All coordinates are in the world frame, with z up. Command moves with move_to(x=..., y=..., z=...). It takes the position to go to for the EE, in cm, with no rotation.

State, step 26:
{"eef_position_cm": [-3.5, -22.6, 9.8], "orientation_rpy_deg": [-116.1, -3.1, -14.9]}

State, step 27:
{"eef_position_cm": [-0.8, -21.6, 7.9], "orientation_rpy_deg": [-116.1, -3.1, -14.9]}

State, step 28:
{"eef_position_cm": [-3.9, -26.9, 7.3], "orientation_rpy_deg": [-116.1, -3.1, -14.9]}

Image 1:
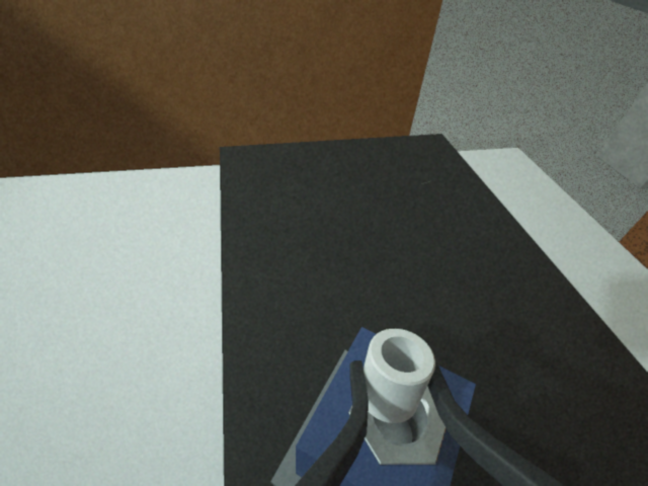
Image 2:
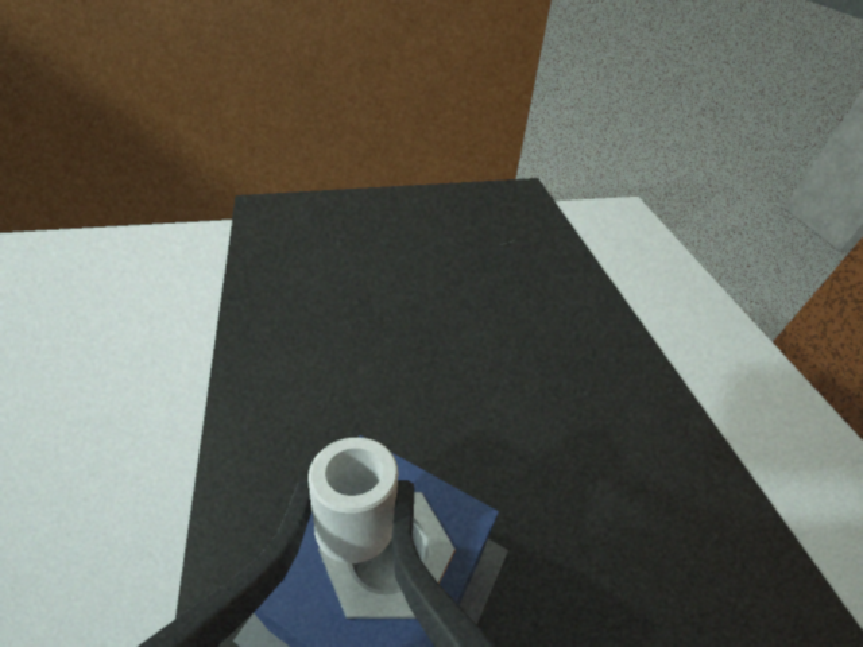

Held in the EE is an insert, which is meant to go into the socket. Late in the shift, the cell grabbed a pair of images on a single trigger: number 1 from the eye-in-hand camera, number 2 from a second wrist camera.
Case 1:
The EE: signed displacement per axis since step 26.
[-0.4, -4.3, -2.5]
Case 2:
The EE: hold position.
move_to(x=-3.9, y=-26.9, z=7.3)
